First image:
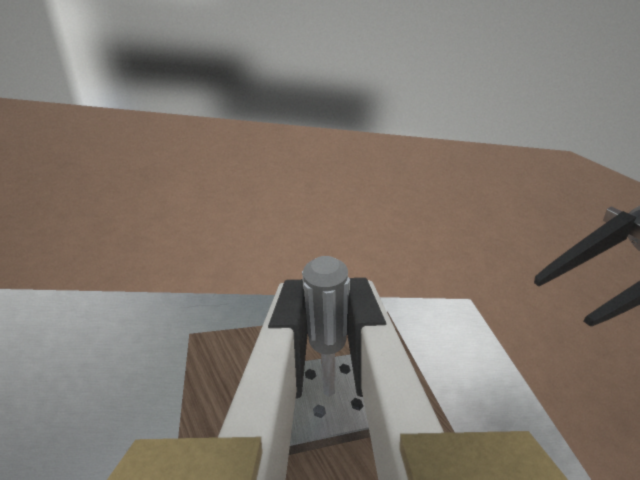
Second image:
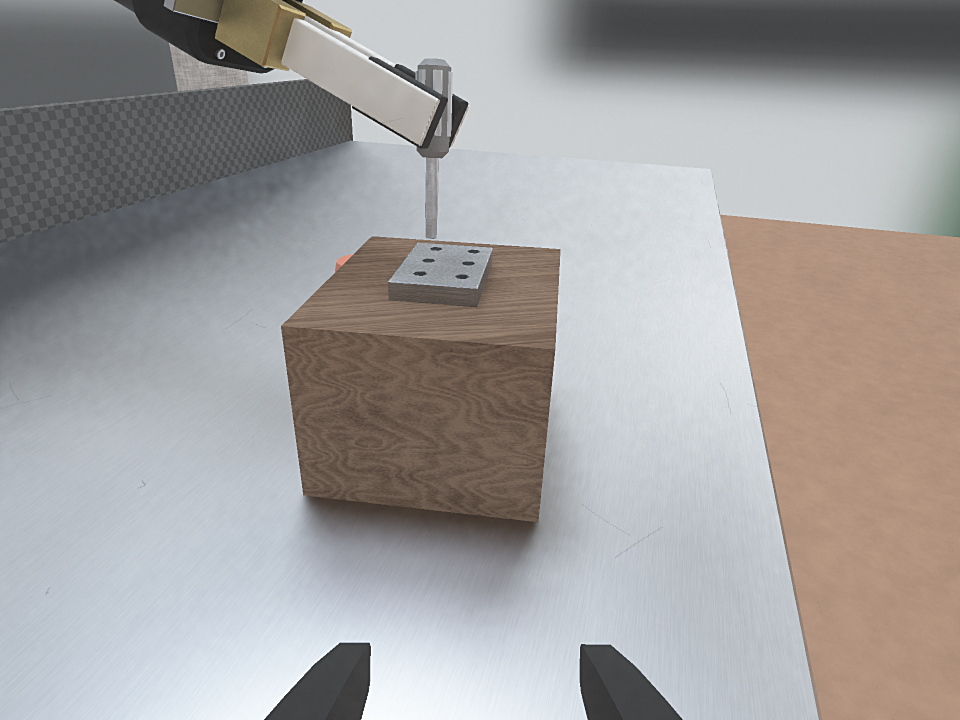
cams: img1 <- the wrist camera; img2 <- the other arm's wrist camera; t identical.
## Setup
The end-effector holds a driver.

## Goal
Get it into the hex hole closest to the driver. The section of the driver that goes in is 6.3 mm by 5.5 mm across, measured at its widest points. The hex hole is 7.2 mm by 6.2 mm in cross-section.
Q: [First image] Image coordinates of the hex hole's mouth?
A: (319, 411)

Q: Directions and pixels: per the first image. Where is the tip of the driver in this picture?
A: (329, 391)

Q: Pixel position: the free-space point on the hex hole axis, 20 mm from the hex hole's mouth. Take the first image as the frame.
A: (324, 388)

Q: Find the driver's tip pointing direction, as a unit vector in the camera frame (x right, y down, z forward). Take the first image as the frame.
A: [0.03, 0.81, 0.58]

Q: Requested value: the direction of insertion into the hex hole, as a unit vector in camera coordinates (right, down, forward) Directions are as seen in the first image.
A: [-0.11, 0.83, 0.55]

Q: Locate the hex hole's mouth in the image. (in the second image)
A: (428, 260)

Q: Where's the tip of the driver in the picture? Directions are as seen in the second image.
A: (430, 238)

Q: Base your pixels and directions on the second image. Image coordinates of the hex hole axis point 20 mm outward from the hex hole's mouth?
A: (428, 222)

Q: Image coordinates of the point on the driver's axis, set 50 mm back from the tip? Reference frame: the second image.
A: (433, 132)

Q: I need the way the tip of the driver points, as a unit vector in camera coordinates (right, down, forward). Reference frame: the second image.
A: [-0.04, 0.94, 0.33]

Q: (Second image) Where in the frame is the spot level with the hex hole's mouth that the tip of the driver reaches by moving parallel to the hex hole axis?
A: (431, 263)

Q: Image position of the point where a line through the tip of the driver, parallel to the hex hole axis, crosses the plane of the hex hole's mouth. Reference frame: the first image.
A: (325, 405)

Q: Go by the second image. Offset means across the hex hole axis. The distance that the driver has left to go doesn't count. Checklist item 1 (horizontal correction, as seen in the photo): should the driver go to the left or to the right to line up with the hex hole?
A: Left

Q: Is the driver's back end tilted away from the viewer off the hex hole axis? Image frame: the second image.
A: Yes

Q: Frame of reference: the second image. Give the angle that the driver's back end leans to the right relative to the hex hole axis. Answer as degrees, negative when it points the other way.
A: +2

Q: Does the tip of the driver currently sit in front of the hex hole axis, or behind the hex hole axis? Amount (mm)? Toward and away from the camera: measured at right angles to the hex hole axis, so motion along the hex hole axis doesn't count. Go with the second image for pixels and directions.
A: In front, 4 mm

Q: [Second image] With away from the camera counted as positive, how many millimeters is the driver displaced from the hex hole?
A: -4 mm
